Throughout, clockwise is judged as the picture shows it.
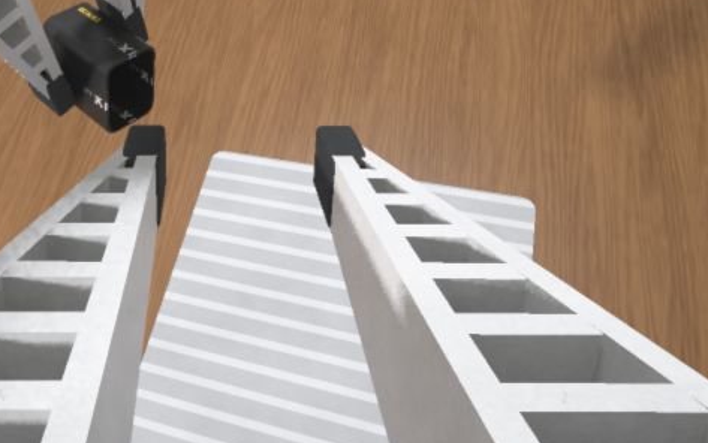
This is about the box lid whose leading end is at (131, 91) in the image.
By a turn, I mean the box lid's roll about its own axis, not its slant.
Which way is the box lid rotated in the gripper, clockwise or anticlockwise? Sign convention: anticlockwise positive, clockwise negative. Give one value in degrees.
-19
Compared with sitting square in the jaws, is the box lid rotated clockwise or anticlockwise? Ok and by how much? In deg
19° clockwise
